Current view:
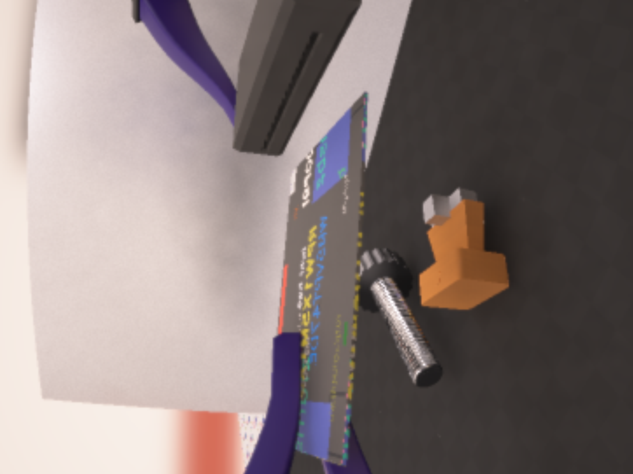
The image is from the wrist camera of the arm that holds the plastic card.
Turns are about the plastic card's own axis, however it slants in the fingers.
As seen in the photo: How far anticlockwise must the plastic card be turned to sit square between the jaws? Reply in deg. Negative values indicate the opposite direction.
+21
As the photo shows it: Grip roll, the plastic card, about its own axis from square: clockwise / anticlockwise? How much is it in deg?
Clockwise, 21°
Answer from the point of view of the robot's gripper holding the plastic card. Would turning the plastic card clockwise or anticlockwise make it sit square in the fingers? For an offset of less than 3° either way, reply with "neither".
Anticlockwise
